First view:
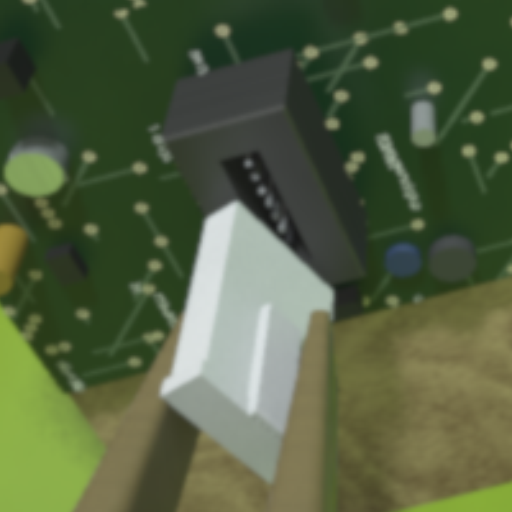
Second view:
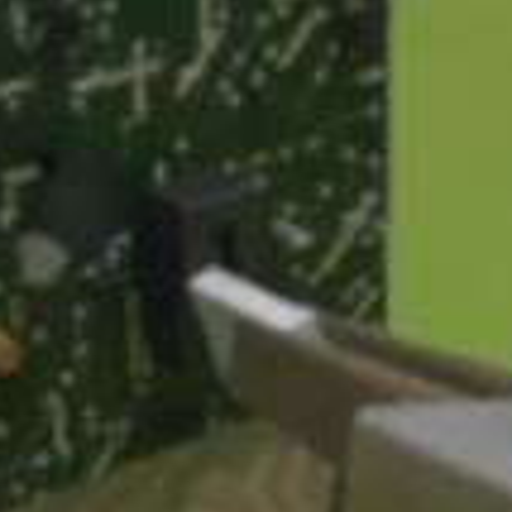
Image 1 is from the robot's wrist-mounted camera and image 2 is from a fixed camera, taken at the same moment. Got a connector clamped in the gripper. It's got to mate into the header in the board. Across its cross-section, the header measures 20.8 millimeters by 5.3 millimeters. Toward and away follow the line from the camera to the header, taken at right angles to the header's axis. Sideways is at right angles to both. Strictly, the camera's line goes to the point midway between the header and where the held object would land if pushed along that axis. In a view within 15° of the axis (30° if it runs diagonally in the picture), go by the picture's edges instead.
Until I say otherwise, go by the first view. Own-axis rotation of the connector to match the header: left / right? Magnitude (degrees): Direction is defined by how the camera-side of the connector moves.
Right, 18°

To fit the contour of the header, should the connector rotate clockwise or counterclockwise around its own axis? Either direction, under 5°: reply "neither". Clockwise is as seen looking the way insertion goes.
Clockwise

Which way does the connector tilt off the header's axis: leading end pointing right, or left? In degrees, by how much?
0°

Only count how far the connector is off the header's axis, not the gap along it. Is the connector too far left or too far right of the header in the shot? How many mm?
Right, 1 mm

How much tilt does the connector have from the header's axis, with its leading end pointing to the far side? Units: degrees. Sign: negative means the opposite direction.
1

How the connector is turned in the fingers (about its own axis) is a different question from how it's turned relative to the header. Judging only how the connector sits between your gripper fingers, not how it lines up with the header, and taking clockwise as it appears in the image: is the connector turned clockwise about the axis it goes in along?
No

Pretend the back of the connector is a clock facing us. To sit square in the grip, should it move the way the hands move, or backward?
It should move the way the hands move, 32°.

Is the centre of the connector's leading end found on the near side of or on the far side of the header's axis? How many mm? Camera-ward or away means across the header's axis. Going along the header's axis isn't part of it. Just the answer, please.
Far side, 7 mm

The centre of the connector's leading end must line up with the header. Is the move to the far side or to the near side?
Near side
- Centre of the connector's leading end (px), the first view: (271, 254)
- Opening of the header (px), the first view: (267, 212)
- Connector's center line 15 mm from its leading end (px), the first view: (258, 346)
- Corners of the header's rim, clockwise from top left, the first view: (218, 160), (258, 149), (314, 261), (276, 271)
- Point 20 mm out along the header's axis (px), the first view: (249, 339)
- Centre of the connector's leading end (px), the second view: (216, 323)
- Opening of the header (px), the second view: (223, 282)
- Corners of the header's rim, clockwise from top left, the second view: (210, 230), (235, 222), (236, 333), (212, 341)
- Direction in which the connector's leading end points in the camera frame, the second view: [-0.61, -0.28, 0.75]
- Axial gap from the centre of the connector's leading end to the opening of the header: 0 mm
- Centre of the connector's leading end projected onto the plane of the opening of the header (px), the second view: (214, 322)
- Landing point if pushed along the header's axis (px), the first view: (272, 252)

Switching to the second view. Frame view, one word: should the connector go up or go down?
up

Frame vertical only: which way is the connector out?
Toward the bottom
